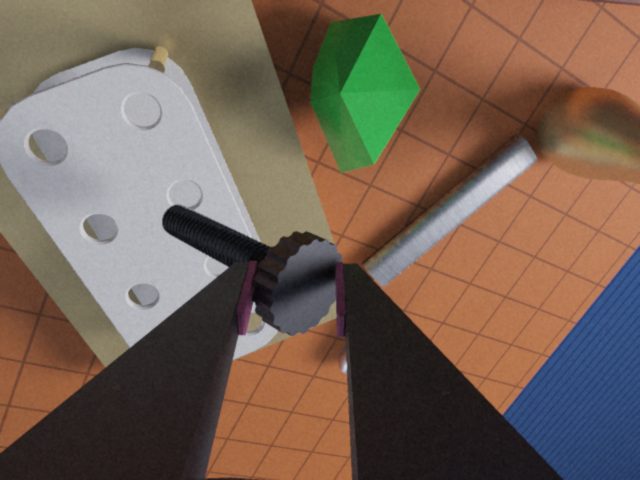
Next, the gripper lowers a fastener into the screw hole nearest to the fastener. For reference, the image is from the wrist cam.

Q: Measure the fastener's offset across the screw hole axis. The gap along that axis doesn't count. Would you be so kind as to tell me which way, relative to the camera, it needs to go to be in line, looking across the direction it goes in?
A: Away from the camera

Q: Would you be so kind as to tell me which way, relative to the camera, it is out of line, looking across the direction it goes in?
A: Toward the camera

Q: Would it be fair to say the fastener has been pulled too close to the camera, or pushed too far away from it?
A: pulled

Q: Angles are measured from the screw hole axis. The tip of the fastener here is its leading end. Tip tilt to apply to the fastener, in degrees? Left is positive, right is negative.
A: -32°

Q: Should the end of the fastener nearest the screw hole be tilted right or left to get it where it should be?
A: right

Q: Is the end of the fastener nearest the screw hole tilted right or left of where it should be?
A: left

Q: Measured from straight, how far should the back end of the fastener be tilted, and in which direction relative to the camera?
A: 7°, away from the camera

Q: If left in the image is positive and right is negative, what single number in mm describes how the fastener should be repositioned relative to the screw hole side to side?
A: -2.8 mm
